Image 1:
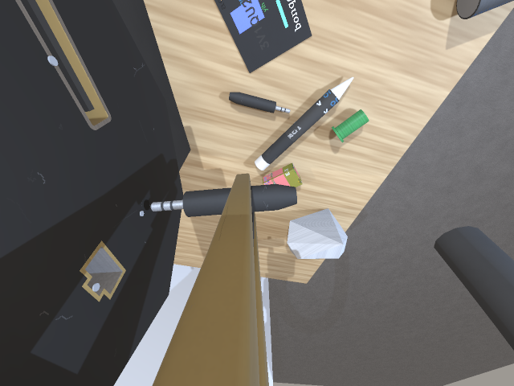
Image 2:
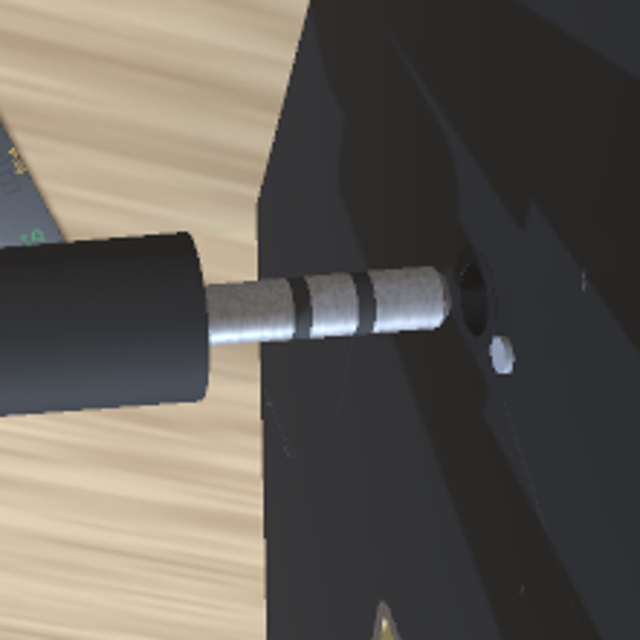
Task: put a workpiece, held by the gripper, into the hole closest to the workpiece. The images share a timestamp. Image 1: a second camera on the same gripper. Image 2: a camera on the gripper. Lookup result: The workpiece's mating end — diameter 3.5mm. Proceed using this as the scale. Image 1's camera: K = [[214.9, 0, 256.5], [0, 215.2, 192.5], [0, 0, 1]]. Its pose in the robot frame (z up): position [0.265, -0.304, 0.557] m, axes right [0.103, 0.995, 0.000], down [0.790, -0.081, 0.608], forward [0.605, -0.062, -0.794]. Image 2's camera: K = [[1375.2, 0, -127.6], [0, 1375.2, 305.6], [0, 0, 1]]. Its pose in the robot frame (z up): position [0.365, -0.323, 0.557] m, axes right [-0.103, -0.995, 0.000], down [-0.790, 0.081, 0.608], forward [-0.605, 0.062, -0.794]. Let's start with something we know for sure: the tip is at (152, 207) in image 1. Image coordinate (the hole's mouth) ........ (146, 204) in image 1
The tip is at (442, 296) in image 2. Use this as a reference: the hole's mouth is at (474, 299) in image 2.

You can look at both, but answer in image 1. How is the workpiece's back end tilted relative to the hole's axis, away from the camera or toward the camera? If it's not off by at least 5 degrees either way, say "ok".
ok
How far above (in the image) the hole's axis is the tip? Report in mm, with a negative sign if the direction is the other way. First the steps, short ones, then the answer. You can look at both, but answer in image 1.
Tip at (152, 207), hole at (146, 204)
Gap along the axis ≈ 2.1 mm
Pushed straight in, it lands at (147, 207)
Its miss has a component of 2.6 px down in the image
Scale that way ≈ 2.61 px/mm
Offset = 2.6 / 2.61 = 1.0 mm
Answer: -1.0
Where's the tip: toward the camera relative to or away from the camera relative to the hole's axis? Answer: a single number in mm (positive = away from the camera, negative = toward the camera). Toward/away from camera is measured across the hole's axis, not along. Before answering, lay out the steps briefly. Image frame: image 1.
Image 1: tip at (152, 207), hole at (146, 204)
Image 2: tip at (442, 296), hole at (474, 299)
Let g be the gap along the axis, d the offset away from image 1's camera, and s the offset downward in image 1
s ≈ 1.0 mm
In image 1 it looks 1.9 mm out along the axis: 0.86 g + 0.51 d = 1.9
In image 2 it looks -0.4 mm across the axis (down is positive): -0.98 d - 0.22 s = -0.4
Solving: g = 2.1 mm, d = 0.2 mm
Answer: 0.2
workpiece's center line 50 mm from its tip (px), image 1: (283, 196)
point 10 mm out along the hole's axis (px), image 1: (172, 202)
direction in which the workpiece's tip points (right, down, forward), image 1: [-0.99, 0.08, 0.06]
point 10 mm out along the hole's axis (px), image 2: (297, 314)
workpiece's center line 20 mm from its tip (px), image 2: (87, 324)
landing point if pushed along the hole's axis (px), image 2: (480, 293)
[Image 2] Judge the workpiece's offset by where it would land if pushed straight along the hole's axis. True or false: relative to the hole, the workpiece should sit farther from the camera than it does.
True
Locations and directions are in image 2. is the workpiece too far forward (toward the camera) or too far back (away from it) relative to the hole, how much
too far forward, 0.9 mm
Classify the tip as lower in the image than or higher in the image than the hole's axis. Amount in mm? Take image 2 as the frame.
higher, 0.4 mm
